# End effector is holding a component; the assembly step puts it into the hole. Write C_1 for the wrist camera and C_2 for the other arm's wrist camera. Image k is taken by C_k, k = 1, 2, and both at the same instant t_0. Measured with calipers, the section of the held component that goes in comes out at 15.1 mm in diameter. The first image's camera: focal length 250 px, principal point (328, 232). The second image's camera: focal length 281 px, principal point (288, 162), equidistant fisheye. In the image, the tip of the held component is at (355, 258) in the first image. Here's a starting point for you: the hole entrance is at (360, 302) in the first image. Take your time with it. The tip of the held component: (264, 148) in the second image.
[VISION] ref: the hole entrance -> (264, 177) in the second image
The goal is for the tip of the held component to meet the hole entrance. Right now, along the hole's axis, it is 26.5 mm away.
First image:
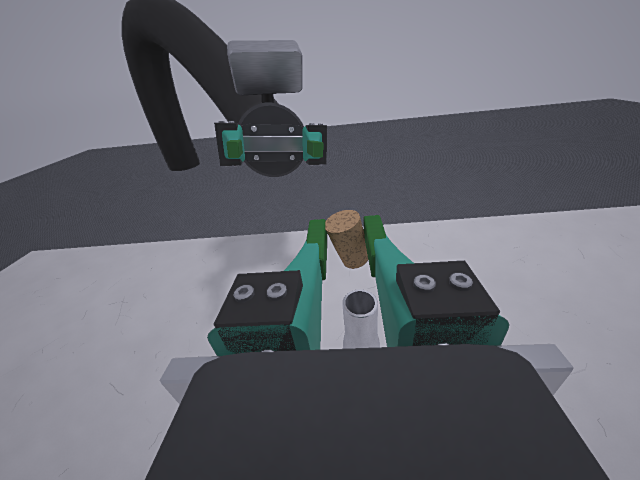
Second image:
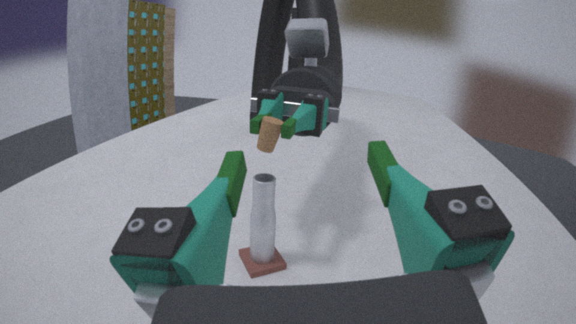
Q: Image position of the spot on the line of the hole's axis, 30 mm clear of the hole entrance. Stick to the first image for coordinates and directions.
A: (358, 259)
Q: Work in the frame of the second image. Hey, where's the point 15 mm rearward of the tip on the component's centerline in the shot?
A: (270, 130)
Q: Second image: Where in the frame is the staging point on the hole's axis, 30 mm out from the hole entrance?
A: (265, 142)
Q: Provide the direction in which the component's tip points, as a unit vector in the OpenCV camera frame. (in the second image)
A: [-0.30, 0.87, 0.40]
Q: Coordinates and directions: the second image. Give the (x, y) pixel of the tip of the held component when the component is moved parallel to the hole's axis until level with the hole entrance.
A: (263, 180)
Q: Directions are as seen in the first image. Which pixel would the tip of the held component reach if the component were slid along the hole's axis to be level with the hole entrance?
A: (357, 295)
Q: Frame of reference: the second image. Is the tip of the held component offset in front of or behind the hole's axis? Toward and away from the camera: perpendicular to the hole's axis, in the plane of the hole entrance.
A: In front
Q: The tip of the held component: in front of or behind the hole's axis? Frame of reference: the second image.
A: In front
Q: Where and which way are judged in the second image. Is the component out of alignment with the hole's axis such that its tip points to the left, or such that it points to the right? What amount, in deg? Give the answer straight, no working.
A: 13° left
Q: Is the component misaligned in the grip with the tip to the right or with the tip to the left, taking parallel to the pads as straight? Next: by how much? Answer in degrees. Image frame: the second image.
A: 13° left
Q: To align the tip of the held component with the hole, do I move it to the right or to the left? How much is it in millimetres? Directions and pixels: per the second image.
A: 0.6 mm right
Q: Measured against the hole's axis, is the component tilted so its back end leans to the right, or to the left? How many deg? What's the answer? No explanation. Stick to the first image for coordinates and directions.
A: 13° left
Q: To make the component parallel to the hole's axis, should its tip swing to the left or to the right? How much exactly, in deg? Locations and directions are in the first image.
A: 13° left
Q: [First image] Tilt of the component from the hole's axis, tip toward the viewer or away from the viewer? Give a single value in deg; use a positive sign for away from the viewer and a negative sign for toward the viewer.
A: 3
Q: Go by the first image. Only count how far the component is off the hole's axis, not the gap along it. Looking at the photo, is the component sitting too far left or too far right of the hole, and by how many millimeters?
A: Too far left, 1.3 mm
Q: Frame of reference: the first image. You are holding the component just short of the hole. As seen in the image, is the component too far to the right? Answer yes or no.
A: No
